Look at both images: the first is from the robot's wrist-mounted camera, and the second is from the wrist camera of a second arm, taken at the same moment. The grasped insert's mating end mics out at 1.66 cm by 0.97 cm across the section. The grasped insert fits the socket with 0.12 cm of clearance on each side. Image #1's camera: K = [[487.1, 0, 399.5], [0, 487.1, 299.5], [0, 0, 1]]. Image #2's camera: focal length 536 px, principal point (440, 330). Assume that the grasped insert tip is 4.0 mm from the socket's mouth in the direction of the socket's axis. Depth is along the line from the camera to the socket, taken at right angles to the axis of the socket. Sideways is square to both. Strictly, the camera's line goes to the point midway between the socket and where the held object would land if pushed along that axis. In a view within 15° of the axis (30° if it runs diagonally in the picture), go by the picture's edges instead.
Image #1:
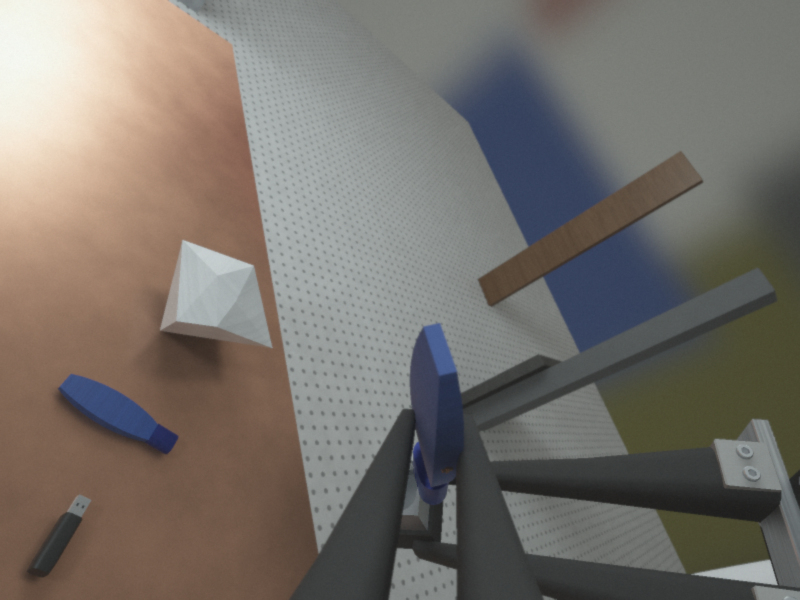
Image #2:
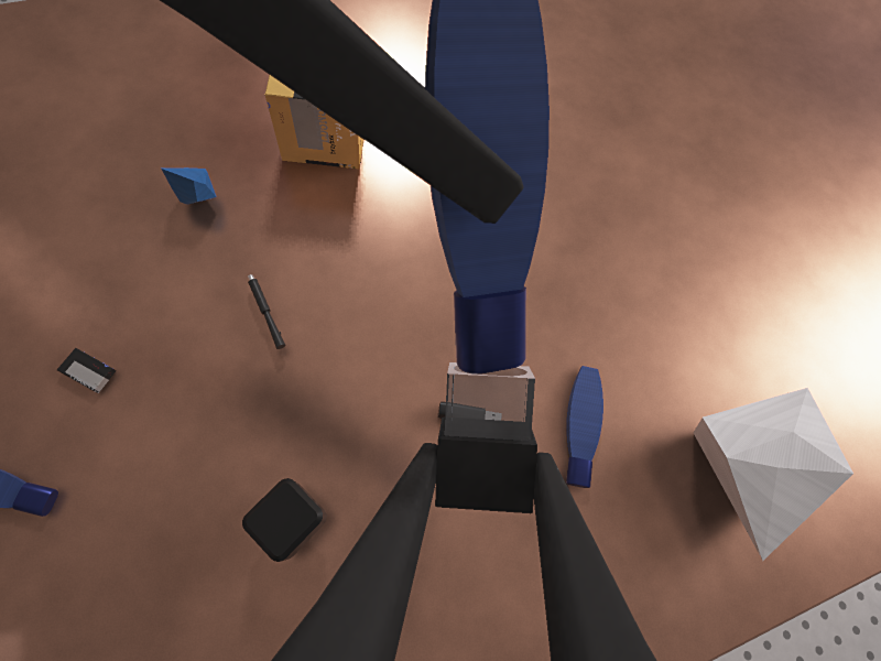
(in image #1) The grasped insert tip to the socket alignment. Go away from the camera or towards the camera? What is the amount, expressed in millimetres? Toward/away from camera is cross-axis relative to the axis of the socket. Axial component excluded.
away, 7 mm
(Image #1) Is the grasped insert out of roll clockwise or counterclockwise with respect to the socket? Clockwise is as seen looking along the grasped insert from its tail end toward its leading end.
counterclockwise
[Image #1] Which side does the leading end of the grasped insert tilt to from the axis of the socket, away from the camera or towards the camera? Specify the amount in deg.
away, 11°
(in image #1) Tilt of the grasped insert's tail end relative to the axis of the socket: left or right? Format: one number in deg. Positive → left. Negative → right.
-8
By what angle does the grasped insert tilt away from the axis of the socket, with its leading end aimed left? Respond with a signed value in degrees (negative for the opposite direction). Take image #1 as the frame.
8
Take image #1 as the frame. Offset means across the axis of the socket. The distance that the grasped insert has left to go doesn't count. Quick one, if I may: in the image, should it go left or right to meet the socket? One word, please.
left
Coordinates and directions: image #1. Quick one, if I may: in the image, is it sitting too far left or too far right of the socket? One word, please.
right
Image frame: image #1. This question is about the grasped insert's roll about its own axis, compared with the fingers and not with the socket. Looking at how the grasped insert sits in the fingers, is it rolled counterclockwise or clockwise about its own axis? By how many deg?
counterclockwise, 20°
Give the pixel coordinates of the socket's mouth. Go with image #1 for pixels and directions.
(401, 483)
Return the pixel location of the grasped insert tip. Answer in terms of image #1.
(430, 480)
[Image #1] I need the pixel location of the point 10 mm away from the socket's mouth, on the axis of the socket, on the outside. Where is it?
(393, 471)
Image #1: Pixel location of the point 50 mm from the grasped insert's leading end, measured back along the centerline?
(434, 421)
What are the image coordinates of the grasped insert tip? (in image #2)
(491, 363)
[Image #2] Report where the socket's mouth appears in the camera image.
(490, 369)
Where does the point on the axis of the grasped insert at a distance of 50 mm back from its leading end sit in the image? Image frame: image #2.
(487, 137)
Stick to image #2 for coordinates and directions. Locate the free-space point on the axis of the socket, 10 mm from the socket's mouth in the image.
(492, 331)
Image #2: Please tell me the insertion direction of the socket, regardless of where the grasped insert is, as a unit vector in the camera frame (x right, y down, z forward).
[-0.04, 0.99, 0.14]
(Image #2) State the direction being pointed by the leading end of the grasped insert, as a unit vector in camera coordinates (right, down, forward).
[0.05, 0.93, 0.36]
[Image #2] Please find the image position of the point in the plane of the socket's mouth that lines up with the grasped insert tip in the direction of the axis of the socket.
(490, 379)
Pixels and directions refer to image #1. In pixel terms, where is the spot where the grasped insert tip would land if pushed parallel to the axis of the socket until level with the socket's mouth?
(432, 485)
